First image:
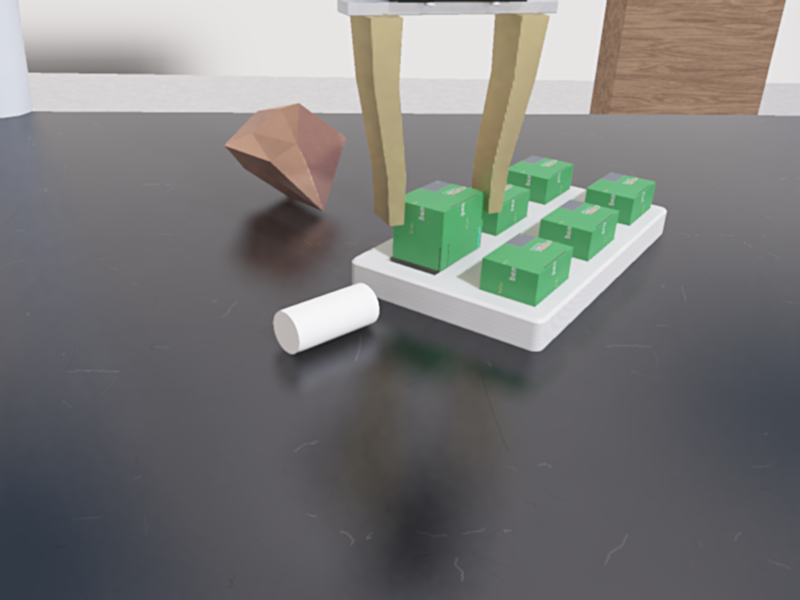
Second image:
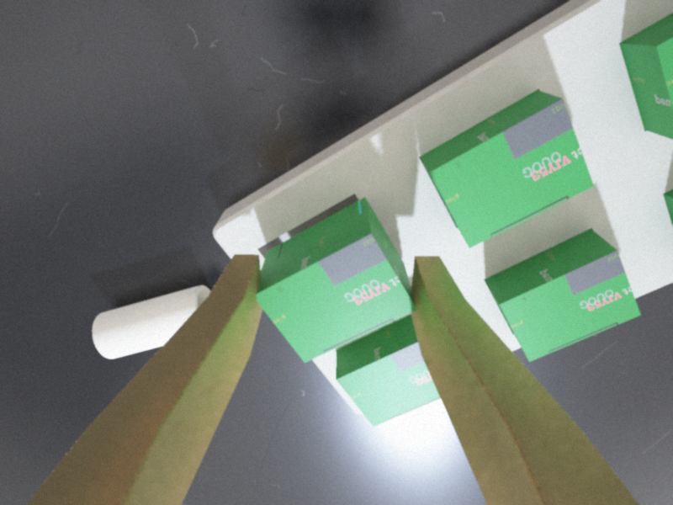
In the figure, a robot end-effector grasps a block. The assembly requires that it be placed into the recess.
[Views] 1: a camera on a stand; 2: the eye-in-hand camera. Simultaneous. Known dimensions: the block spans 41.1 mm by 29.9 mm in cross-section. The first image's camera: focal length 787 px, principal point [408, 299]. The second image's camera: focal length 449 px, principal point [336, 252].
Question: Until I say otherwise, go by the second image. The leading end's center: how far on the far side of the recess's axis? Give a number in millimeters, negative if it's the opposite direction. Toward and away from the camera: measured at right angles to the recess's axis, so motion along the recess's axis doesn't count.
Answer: 0
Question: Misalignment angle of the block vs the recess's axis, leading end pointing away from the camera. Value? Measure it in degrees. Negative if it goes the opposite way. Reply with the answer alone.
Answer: 1.0
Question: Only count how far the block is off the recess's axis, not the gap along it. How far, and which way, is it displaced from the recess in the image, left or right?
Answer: 3 mm right
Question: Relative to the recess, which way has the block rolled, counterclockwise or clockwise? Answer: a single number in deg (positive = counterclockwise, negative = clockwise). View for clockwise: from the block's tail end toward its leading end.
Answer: -0.8
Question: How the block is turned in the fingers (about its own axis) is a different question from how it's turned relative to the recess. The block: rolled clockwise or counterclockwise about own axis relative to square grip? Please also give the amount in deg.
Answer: counterclockwise, 30.8°
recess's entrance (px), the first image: [431, 255]
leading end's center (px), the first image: [437, 252]
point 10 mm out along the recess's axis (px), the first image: [432, 237]
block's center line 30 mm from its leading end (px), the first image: [440, 198]
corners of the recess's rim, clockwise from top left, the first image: [385, 260], [427, 236], [475, 250], [434, 275]
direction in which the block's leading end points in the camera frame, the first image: [-0.04, 0.90, 0.44]
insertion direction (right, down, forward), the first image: [-0.05, 0.89, 0.45]
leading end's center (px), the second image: [336, 256]
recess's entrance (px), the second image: [326, 254]
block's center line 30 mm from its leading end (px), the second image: [335, 300]
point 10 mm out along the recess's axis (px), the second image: [326, 267]
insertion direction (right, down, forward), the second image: [0.00, -0.45, 0.89]
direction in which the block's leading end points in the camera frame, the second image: [0.00, -0.44, 0.90]
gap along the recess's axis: 1 mm
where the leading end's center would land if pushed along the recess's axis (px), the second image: [336, 255]
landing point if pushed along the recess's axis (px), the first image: [437, 254]
